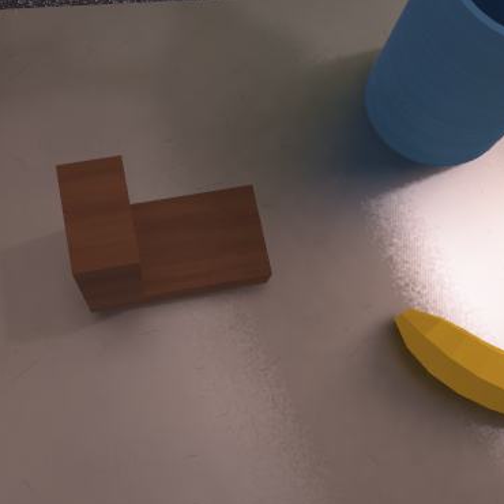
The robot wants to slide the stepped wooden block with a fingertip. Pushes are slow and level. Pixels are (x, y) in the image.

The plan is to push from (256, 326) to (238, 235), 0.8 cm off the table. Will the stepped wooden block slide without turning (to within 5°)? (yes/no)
no
